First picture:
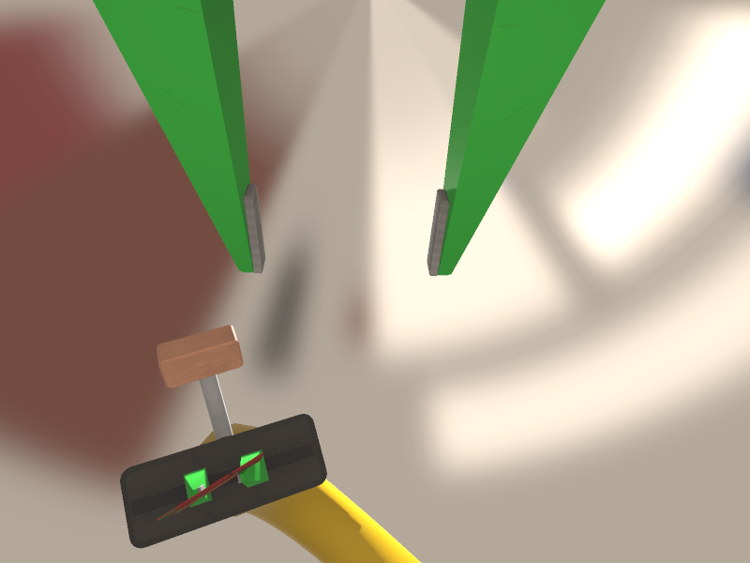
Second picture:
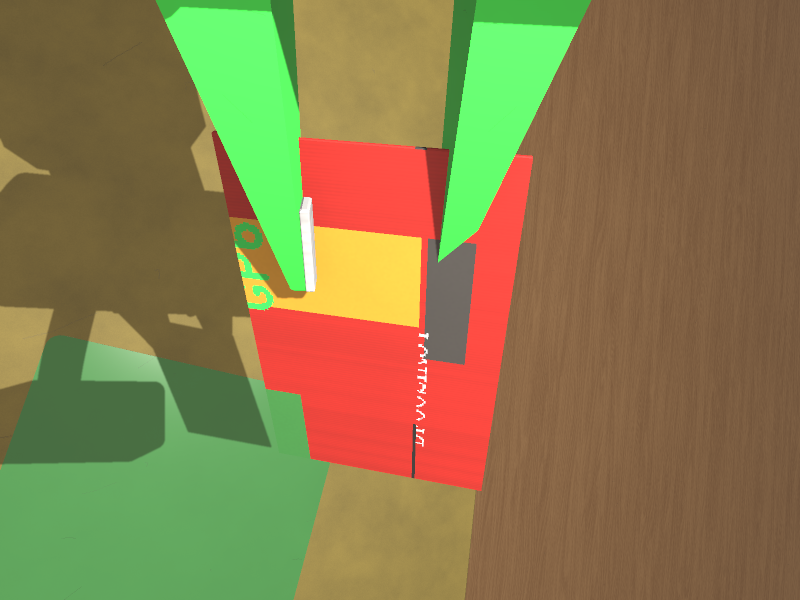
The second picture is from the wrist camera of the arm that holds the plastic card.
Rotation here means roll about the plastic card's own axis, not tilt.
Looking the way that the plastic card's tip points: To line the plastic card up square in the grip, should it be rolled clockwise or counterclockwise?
counterclockwise

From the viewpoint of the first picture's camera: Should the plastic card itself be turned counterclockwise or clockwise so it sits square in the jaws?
clockwise

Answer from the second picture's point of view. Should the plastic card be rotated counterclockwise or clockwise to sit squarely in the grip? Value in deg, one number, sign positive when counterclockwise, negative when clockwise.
+14.8

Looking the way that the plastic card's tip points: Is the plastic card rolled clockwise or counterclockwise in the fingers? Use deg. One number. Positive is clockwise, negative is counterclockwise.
+14.8
